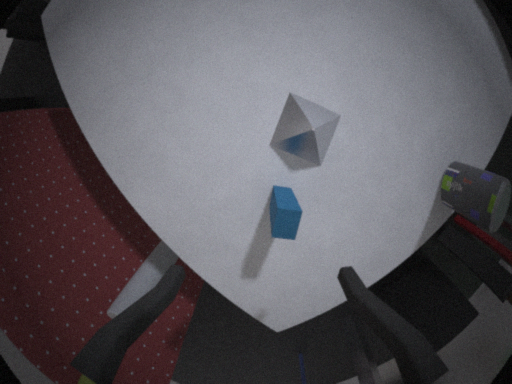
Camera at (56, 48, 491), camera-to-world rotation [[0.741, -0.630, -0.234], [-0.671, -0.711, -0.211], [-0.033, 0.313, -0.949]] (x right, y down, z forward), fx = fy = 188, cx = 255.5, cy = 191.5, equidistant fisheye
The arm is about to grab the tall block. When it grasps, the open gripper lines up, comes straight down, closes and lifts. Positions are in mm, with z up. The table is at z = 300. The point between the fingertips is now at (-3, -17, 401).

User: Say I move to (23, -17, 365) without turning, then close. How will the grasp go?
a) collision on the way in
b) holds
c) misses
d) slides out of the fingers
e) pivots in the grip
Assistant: c

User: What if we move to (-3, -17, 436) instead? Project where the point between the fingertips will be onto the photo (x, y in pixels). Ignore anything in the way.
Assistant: (260, 322)

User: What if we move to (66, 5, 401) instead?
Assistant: (332, 183)
